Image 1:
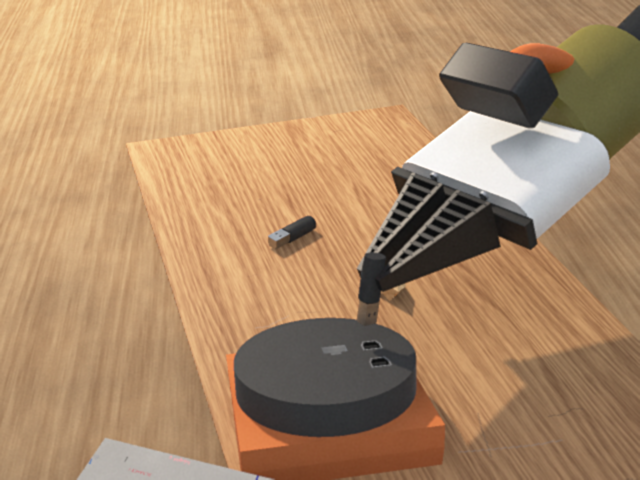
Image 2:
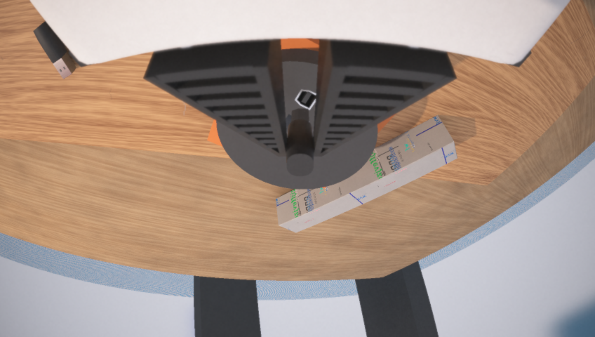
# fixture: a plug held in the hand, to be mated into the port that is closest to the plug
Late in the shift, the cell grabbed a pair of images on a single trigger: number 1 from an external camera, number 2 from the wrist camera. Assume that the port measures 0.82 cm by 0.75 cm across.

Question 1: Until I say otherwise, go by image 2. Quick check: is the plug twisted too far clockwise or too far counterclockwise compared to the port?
counterclockwise
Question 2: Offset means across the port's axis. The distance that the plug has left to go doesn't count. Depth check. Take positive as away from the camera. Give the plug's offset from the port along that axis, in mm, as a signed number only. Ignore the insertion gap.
+1.8
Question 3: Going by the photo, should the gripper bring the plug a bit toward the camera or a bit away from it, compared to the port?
A bit toward the camera, 1.8 mm.
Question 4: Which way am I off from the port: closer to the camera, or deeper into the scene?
Deeper into the scene.
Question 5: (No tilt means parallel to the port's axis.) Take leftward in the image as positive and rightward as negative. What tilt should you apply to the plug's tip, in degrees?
-4°
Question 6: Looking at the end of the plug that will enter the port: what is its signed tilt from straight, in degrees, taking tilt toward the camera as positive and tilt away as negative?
-7°
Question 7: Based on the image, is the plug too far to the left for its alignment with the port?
Yes
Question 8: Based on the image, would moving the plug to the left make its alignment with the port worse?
Yes
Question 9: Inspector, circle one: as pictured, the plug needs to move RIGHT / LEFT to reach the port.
Right
